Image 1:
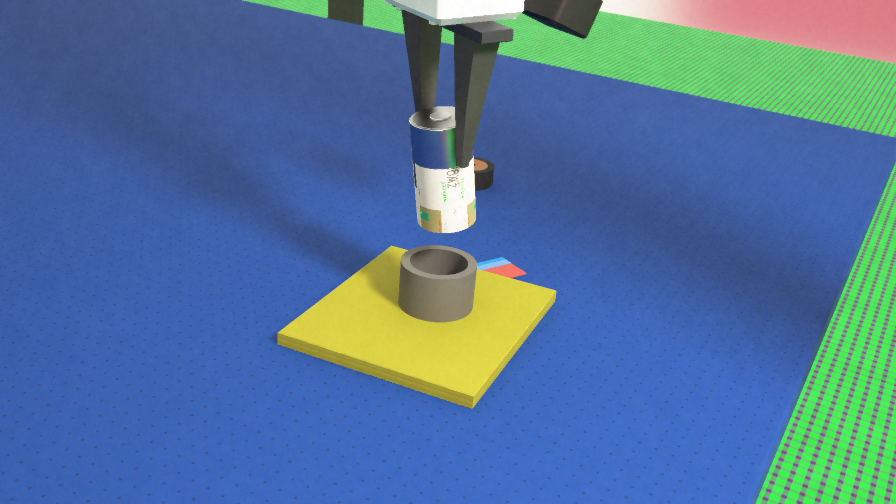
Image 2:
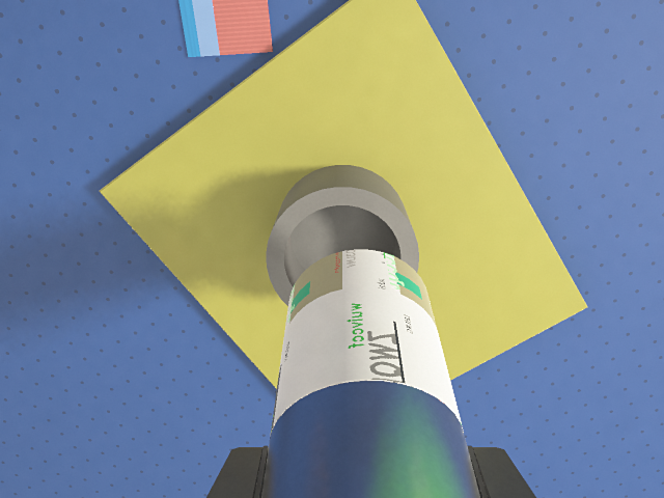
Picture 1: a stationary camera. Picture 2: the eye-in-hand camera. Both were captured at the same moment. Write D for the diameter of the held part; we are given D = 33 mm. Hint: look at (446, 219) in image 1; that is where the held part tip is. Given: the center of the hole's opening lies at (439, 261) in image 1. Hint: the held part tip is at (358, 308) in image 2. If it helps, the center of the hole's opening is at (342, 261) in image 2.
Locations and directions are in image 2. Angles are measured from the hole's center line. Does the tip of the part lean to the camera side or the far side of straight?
It leans to the camera side, by 9°.
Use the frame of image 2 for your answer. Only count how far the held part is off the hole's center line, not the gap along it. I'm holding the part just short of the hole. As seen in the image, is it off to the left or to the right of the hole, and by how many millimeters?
To the right, 3.8 mm
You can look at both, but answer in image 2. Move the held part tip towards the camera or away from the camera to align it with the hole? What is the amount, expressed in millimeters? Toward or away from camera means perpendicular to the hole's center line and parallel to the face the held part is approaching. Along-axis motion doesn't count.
Away, 0.2 mm
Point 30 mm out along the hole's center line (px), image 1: (443, 213)
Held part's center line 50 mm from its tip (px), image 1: (441, 136)
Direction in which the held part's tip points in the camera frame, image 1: [0.05, 0.86, 0.51]
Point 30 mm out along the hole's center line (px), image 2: (342, 312)
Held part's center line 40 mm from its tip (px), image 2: (367, 456)
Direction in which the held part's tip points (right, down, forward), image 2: [0.00, -0.52, 0.85]
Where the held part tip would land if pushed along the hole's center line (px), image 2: (355, 260)
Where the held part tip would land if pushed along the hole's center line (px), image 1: (442, 264)
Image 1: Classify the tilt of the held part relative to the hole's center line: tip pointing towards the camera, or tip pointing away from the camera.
Away
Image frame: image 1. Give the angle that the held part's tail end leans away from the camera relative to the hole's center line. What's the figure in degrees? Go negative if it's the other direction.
-5
